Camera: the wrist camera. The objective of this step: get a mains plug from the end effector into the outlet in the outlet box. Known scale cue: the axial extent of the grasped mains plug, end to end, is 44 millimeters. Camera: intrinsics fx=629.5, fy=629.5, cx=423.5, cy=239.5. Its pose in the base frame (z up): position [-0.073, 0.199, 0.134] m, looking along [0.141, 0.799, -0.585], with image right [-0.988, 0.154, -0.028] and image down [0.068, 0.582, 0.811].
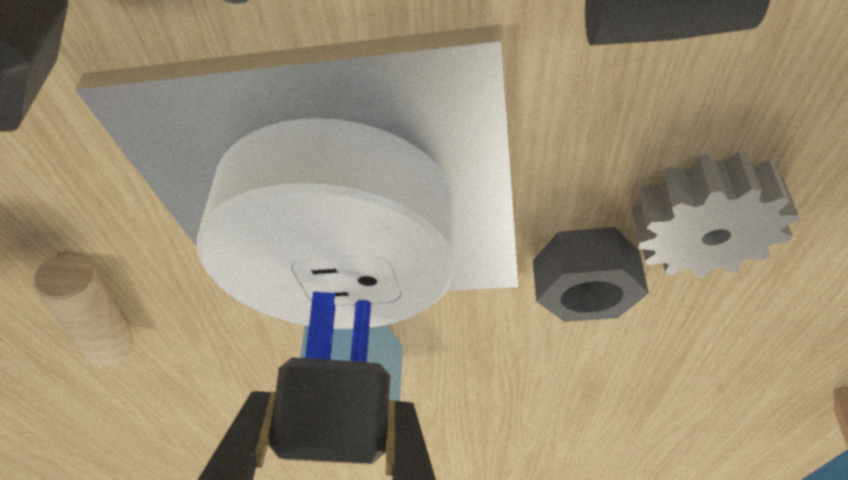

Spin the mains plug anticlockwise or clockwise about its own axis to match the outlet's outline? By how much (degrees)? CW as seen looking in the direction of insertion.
16° anticlockwise
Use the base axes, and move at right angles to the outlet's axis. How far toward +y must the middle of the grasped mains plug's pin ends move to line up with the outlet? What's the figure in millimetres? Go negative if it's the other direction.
0.0
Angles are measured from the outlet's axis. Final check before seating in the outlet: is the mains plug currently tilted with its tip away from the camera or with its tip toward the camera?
It is tilted with its tip 15° toward the camera.
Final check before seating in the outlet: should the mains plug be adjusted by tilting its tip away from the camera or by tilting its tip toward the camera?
It should be adjusted by tilting its tip 15° away from the camera.
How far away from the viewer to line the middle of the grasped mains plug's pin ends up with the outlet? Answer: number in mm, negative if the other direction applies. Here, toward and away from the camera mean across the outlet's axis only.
-0.2
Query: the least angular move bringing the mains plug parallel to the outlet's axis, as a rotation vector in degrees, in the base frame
[15, -4, 0]
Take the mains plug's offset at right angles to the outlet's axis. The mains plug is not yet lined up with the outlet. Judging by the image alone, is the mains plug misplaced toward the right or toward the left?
Toward the left
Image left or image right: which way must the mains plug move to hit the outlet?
Image right
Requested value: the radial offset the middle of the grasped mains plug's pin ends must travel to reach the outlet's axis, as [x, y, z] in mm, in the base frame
[-0.8, 0.0, 0.0]
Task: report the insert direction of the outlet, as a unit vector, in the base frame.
[0.00, 0.00, -1.00]
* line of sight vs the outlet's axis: 59°
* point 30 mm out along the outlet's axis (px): (336, 379)
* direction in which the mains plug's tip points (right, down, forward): [0.05, -0.93, 0.36]
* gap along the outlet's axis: 5.7 mm
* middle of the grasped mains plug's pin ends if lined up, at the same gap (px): (345, 299)
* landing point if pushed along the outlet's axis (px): (345, 282)
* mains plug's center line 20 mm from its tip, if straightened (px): (335, 364)
